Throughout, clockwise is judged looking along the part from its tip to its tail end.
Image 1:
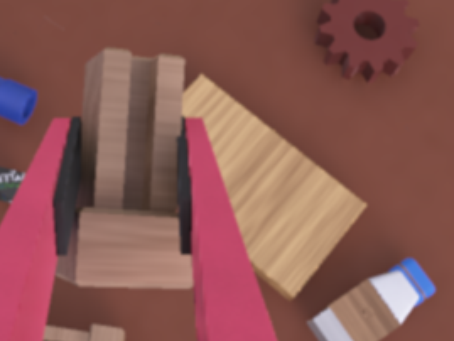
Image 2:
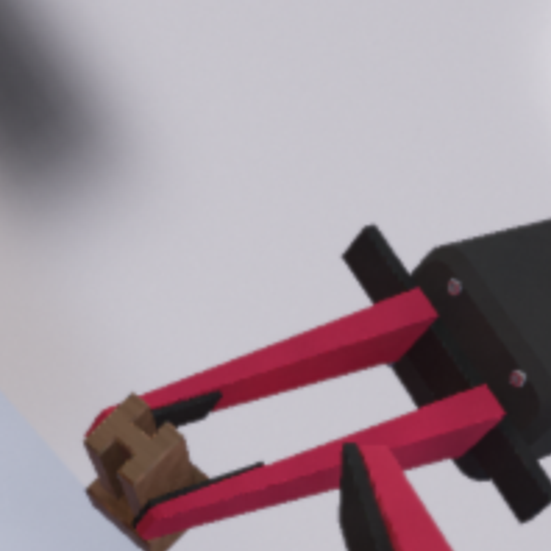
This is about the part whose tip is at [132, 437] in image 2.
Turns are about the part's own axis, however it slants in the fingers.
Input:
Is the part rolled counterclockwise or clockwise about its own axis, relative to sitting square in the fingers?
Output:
counterclockwise
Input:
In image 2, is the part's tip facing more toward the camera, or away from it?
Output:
toward
